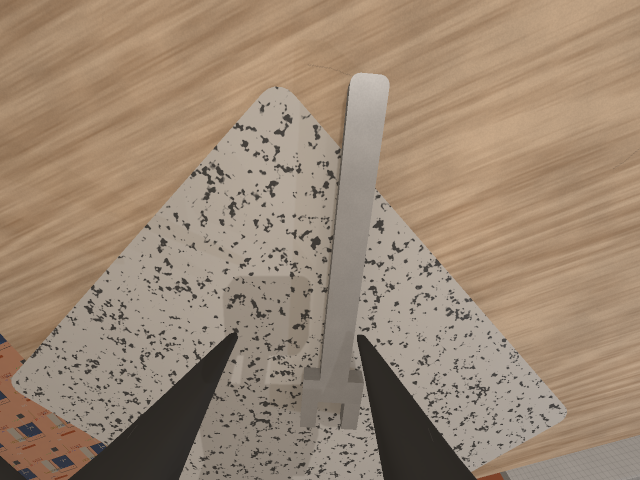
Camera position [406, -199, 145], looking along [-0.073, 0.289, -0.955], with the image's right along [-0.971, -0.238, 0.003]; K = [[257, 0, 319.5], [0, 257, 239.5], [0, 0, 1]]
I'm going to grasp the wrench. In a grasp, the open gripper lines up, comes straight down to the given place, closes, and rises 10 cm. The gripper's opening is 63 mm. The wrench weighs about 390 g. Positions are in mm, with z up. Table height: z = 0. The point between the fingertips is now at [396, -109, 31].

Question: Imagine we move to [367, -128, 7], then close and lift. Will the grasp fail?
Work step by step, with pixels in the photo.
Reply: Open fingertips: [301, 293] and [405, 295]
Their height above the table: 7 mm
Way in: clear.
The fingers overlap it by 4 mm from their tips.
Width at the pads: 18 mm
Once gripped, the pads press on it head-on.
Weight: about 390 g
Center of mass: [342, 300], 5 mm horizontally from the middle of where it's gripped
The pads can hold that.
Answer: No.

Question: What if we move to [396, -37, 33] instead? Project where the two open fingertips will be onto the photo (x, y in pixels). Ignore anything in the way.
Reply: [218, 437] and [323, 438]

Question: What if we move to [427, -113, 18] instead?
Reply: [190, 304] and [302, 305]
